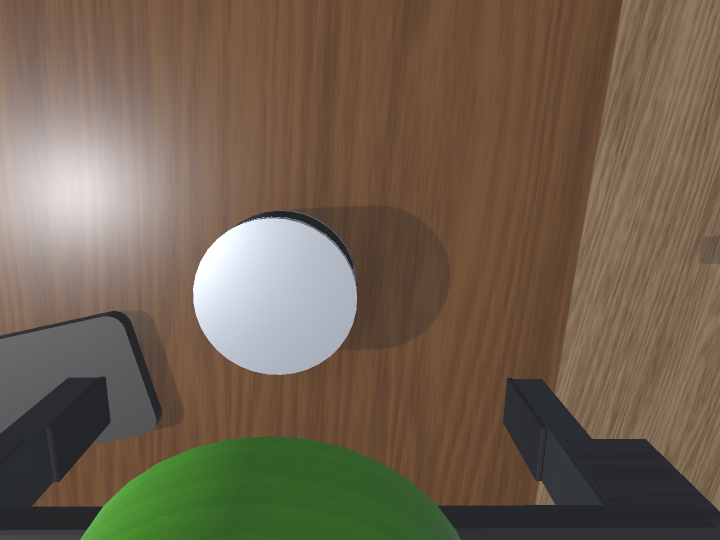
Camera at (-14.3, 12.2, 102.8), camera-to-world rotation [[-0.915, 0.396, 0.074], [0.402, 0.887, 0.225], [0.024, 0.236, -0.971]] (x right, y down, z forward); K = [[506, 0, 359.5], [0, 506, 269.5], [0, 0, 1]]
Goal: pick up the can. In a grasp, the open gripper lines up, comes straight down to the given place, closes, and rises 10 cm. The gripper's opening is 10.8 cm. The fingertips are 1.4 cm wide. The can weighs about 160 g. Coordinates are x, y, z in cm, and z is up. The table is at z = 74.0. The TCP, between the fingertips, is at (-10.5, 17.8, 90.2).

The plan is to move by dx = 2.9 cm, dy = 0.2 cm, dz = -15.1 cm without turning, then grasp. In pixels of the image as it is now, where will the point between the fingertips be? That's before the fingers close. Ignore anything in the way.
(283, 292)

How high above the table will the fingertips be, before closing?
1.1 cm

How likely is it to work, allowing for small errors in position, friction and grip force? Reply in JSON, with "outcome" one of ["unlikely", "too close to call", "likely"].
{"outcome": "likely"}

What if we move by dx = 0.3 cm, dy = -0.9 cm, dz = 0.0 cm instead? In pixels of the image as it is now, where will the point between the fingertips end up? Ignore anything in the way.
(285, 375)

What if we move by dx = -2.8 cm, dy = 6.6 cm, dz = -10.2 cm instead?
(432, 389)

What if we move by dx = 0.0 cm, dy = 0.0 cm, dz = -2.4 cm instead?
(314, 363)

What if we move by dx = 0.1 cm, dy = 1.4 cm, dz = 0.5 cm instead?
(326, 454)
